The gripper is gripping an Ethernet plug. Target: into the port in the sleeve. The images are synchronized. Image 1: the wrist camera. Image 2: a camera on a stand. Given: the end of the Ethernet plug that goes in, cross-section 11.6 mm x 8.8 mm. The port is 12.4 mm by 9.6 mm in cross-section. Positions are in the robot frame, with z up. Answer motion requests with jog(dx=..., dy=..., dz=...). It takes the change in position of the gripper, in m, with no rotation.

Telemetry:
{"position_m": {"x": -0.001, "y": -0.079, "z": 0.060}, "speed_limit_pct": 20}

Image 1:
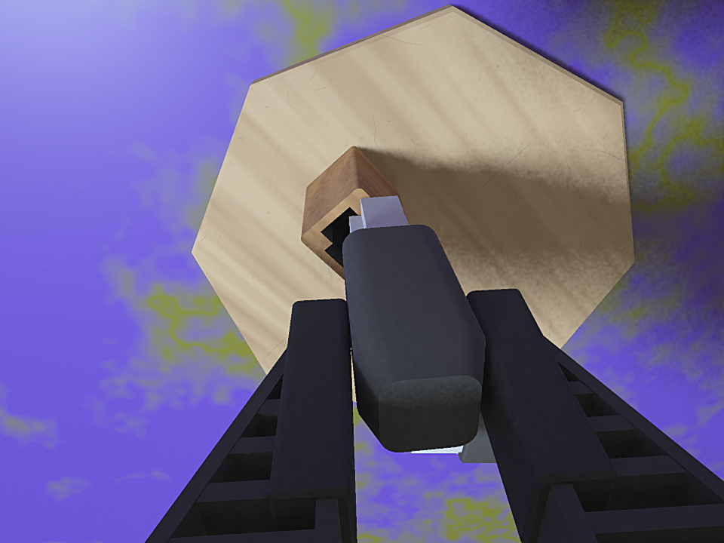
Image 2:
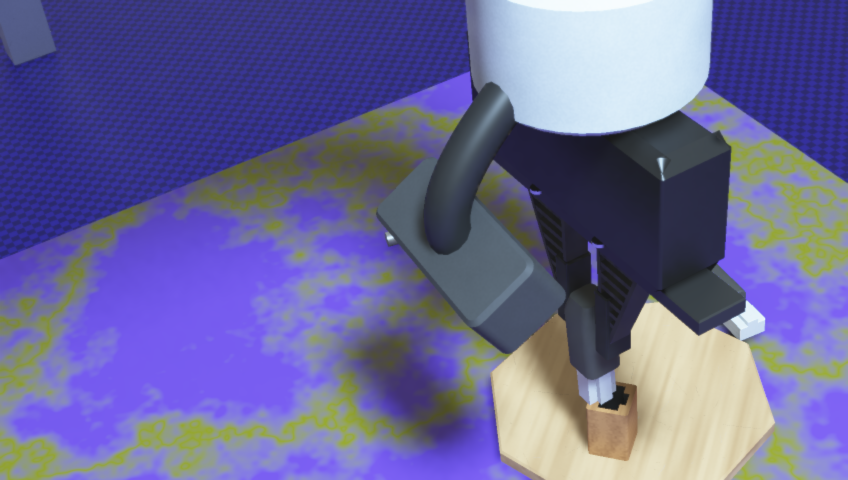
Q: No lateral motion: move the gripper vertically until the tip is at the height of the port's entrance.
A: jog(dx=0.000, dy=0.000, dz=0.000)
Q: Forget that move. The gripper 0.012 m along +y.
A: jog(dx=0.000, dy=0.012, dz=0.000)
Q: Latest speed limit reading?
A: 20%
